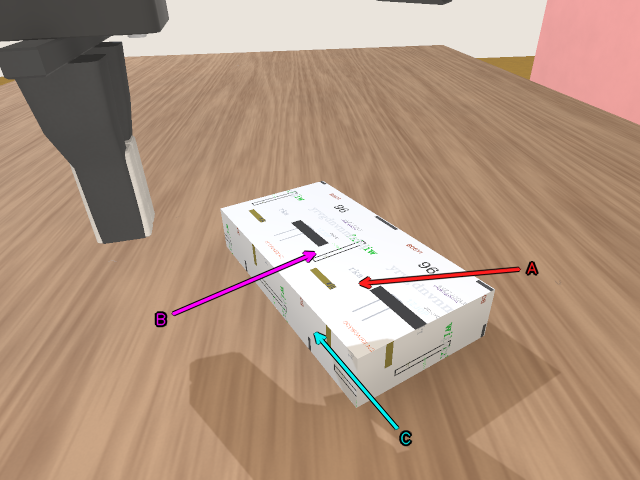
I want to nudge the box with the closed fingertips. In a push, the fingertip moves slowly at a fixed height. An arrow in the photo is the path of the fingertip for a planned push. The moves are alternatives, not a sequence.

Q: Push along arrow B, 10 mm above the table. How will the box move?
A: It slides, and turns clockwise by about 25° (seen from above).

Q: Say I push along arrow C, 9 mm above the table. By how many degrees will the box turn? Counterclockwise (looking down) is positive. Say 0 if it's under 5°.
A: -16

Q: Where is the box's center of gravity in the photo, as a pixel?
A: (335, 263)
